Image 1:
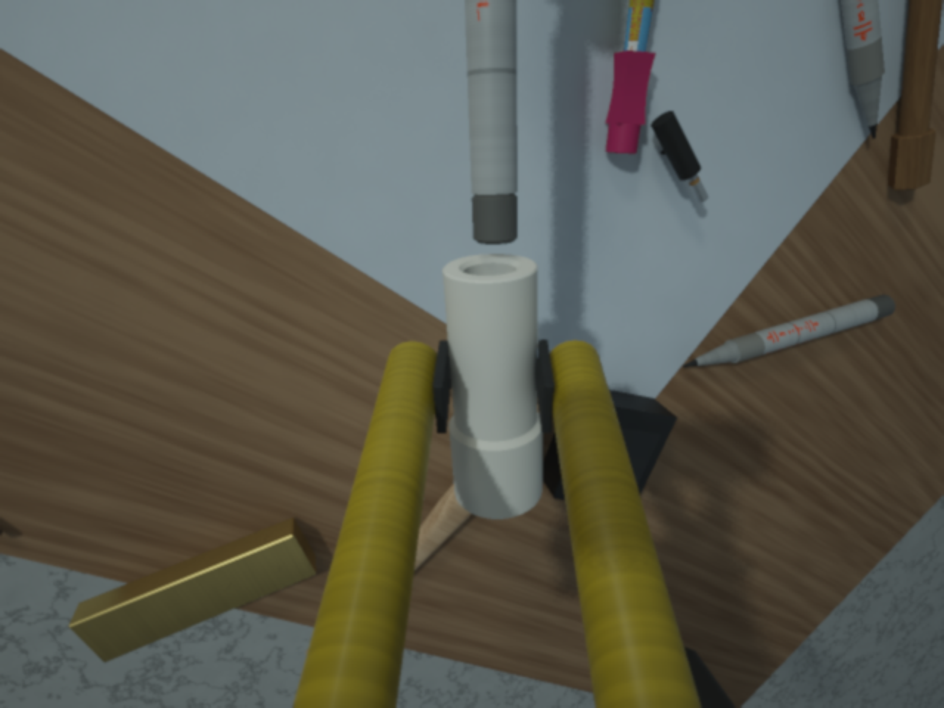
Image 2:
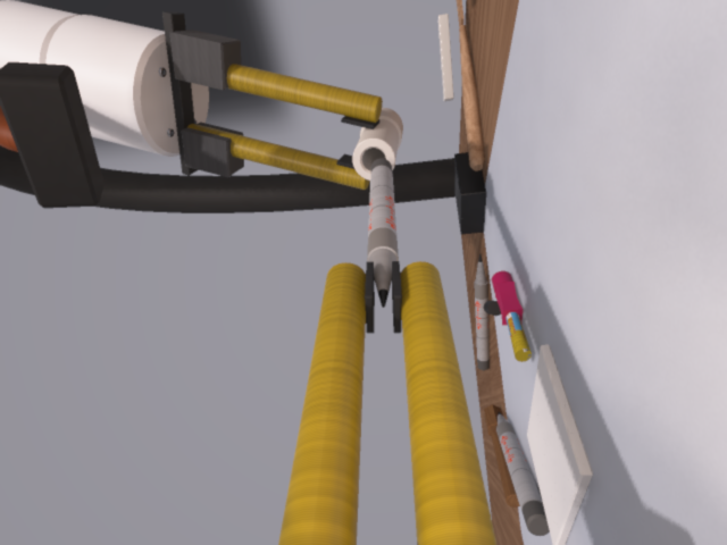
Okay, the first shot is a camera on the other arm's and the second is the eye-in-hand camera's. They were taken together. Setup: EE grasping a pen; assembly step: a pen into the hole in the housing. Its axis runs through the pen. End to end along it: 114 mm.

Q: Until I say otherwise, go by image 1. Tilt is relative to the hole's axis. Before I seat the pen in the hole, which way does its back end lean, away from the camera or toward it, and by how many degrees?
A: Away from the camera, by 5 degrees.
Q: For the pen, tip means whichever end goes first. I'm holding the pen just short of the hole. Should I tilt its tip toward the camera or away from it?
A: Away from the camera.
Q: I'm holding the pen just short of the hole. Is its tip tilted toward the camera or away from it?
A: Toward the camera.
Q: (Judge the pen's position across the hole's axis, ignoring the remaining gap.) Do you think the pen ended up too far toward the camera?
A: No
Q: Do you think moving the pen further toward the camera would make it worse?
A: No
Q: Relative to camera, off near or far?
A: Far
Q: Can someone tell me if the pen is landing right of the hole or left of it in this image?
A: It's landing right of it.
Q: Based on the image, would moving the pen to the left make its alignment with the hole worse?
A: No
